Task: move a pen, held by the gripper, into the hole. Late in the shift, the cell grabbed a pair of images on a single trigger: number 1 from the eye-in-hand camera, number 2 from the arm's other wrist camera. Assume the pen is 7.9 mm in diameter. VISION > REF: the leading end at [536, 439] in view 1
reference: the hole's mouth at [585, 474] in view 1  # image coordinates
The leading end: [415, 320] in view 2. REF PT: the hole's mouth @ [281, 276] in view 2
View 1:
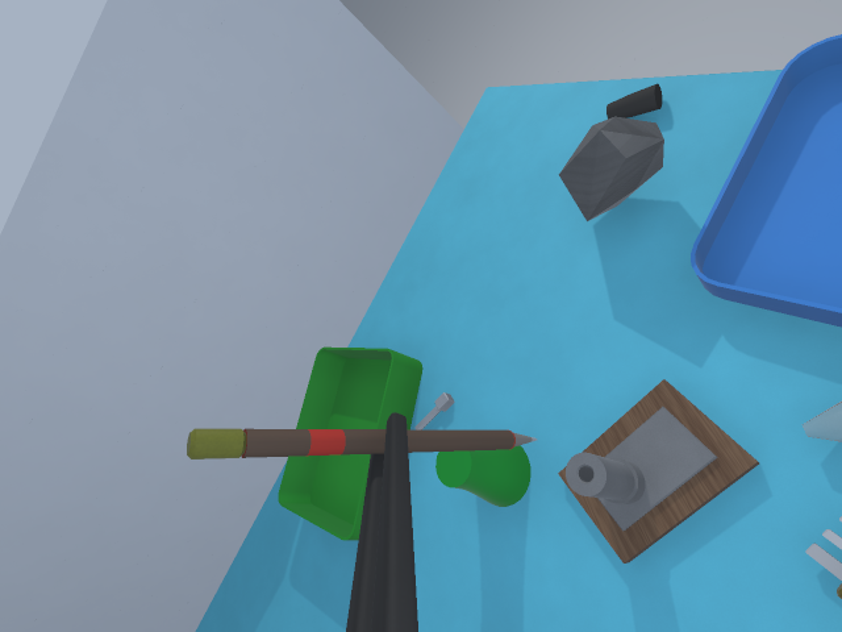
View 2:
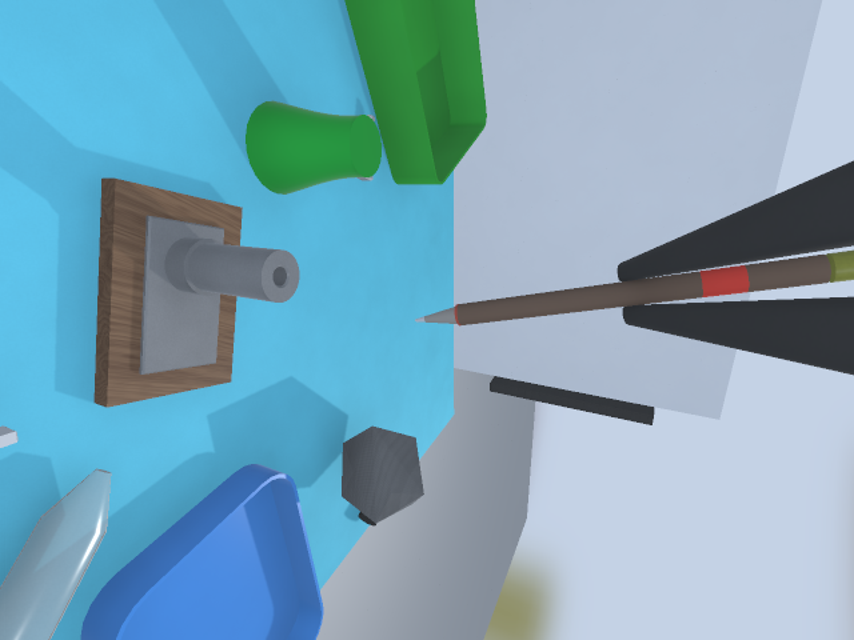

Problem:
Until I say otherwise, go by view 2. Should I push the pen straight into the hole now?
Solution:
No. Swing the pen's rear end 14° toward the bottom of the picture, pivoting on its leading end. Move the pen 10.1 mm toward the top of the picture and 4.8 mm to the near side. Then guide it straight in.
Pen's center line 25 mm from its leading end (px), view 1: [496, 439]
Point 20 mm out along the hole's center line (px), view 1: [569, 470]
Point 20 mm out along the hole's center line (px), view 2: [318, 281]
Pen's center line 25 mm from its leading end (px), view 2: [477, 312]
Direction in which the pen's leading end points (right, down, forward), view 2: [-0.91, 0.11, 0.40]
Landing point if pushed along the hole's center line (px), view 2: [286, 300]
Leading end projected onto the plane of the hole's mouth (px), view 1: [594, 455]

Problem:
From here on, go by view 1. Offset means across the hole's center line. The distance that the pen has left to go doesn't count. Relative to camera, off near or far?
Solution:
Near

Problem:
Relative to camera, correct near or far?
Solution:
Far

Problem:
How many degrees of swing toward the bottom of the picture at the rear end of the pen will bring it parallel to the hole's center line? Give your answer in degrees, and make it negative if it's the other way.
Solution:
-10

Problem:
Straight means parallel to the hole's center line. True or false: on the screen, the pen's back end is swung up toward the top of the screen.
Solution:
False
